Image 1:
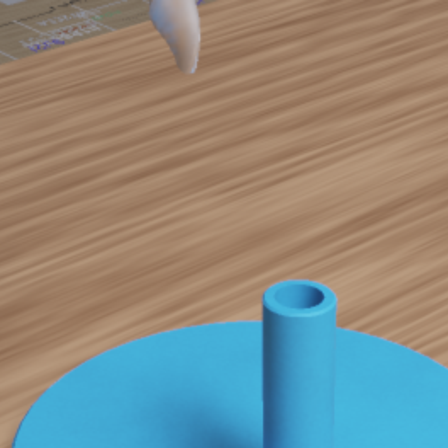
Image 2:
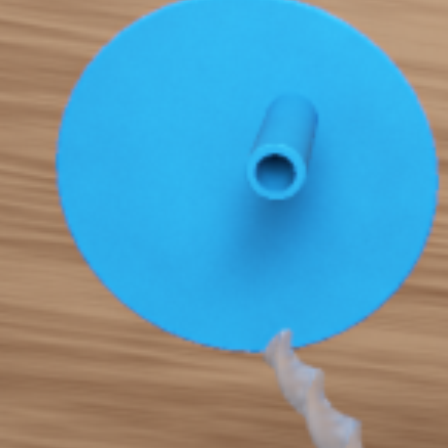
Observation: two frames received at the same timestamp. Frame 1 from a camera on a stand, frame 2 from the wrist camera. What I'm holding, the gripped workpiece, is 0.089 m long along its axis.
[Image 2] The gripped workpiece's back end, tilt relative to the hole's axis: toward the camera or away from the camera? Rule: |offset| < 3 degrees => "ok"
Toward
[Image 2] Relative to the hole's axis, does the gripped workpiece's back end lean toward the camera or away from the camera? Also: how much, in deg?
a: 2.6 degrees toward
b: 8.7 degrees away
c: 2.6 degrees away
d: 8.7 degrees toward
d
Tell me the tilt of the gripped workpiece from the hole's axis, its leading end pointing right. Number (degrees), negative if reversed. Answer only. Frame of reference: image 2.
-18.7
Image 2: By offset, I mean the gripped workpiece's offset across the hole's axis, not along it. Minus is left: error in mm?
7.9 mm
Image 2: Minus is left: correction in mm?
-7.9 mm
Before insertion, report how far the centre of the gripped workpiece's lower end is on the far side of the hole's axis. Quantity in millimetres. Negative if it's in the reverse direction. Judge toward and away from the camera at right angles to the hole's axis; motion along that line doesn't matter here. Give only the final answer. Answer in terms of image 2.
18.2
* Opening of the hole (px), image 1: [299, 296]
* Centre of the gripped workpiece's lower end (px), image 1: [186, 59]
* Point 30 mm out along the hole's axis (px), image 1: [300, 118]
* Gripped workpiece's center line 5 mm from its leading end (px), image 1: [178, 32]
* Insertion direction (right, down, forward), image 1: [-0.06, 0.82, 0.56]
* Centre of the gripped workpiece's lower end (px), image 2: [277, 345]
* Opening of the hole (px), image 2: [275, 173]
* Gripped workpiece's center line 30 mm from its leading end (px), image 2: [330, 424]
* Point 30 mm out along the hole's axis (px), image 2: [258, 228]
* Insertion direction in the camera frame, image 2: [-0.01, -0.37, 0.93]
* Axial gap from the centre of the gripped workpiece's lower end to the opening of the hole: 34.9 mm
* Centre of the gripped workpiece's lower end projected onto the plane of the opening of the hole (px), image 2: [293, 265]
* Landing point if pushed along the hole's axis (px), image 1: [192, 265]
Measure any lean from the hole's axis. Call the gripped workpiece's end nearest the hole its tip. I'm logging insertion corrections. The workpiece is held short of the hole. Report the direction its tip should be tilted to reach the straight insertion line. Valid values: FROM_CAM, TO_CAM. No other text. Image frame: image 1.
TO_CAM
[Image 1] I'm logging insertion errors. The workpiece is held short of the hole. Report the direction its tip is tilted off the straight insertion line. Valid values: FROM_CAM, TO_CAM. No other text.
FROM_CAM
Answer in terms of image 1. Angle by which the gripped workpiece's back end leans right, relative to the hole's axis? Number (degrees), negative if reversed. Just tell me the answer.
-10.2
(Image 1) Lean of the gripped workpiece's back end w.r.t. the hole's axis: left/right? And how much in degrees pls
Left, 10.2 degrees
